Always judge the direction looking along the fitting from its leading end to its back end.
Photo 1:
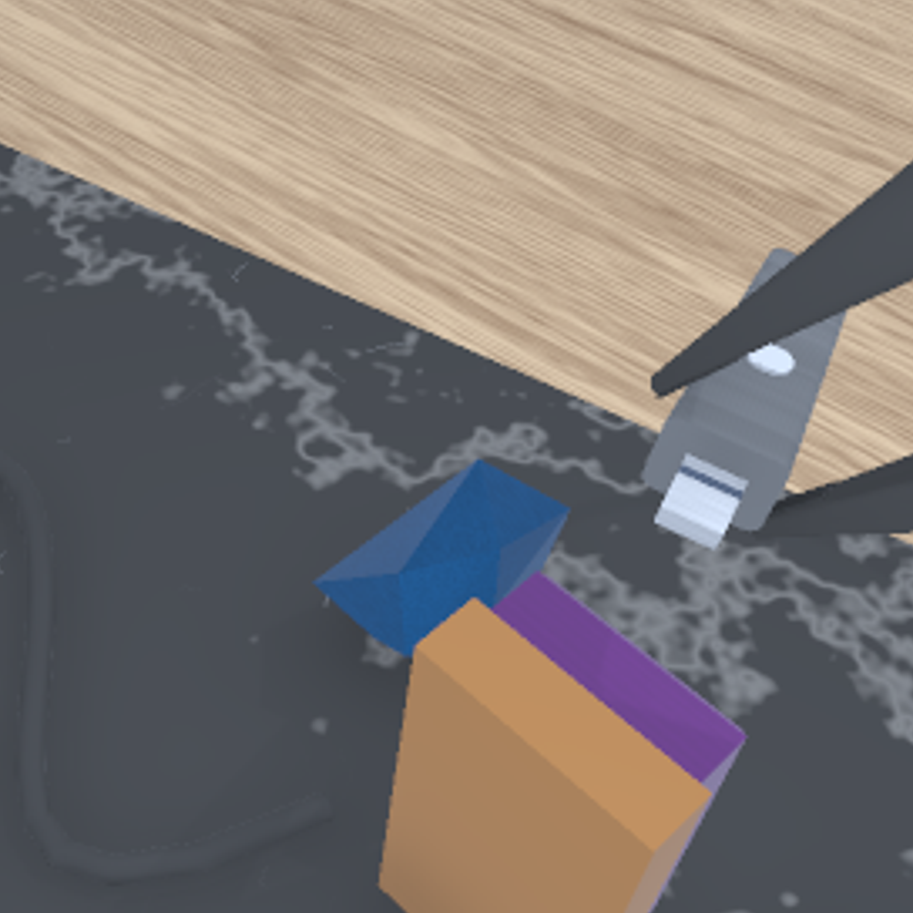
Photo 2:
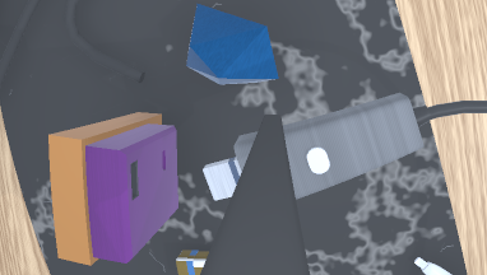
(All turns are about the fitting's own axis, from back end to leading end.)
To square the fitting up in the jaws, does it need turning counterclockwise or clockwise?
Clockwise
